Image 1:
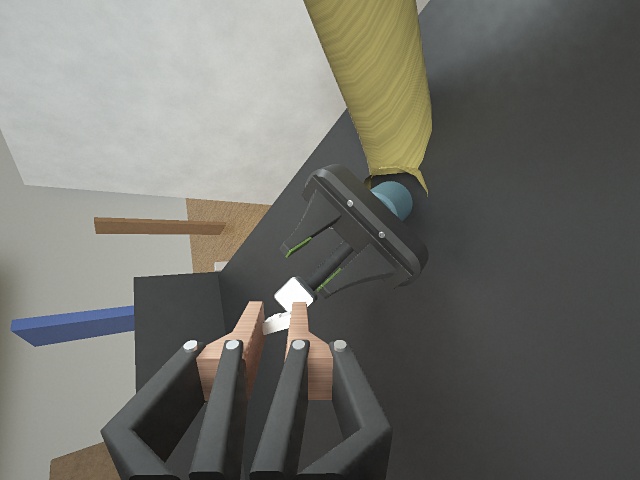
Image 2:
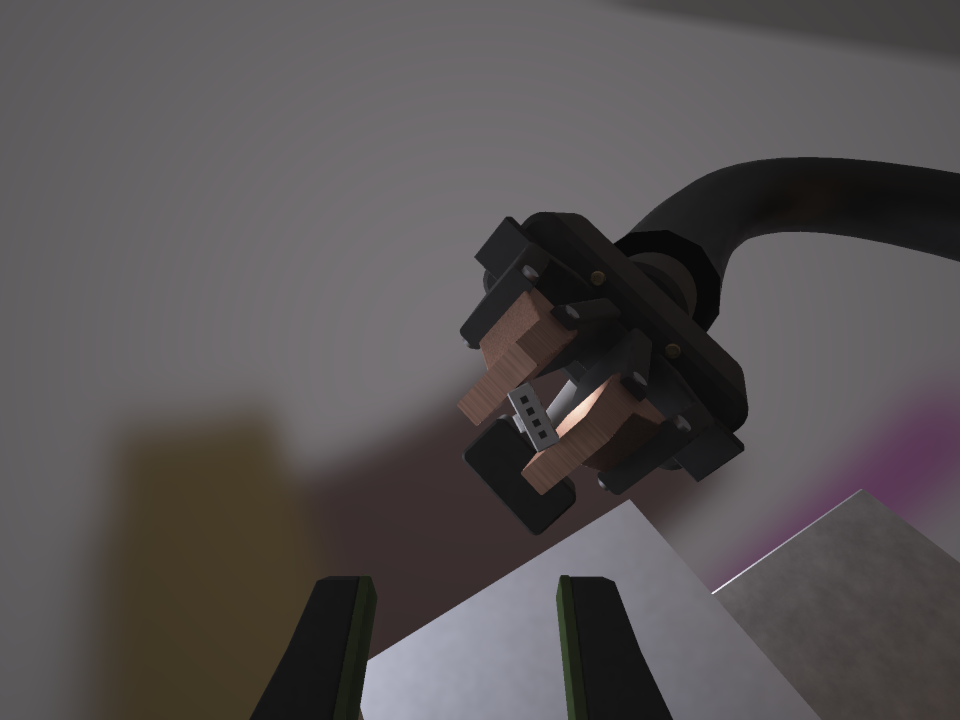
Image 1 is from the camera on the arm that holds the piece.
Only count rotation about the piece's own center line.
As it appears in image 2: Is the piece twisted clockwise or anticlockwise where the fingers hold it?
Clockwise

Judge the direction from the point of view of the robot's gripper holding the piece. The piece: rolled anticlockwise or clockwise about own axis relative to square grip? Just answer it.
Anticlockwise

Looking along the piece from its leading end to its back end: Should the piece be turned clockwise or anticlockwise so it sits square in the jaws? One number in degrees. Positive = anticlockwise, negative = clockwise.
16

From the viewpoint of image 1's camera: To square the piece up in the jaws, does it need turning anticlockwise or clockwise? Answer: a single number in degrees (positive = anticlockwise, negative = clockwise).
-16
